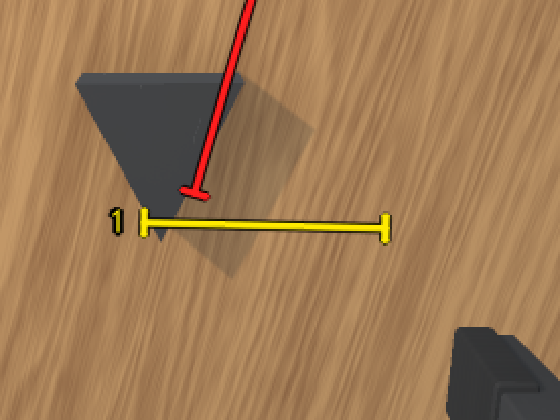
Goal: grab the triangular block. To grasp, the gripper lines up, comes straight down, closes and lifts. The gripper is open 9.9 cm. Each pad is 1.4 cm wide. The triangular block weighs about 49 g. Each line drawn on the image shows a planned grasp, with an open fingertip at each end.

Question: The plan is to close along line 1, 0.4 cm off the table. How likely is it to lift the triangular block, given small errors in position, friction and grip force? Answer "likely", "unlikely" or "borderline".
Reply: unlikely
